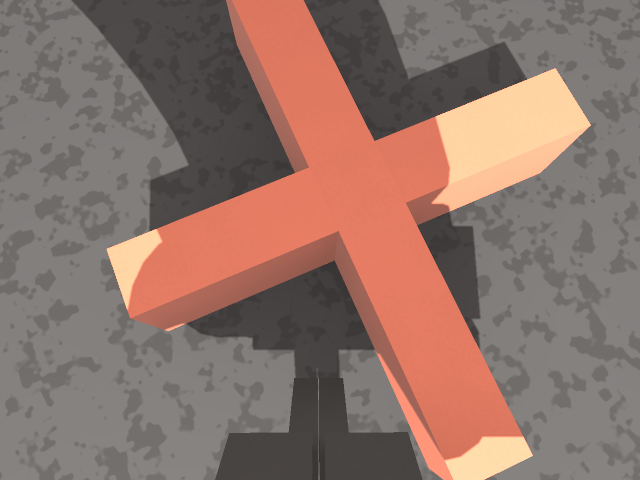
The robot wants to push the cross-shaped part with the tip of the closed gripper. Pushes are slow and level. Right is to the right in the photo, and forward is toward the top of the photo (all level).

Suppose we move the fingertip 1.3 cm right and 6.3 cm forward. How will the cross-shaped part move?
It slides along with almost no turn.

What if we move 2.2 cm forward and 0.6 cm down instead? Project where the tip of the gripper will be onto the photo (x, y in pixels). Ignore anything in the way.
(318, 310)
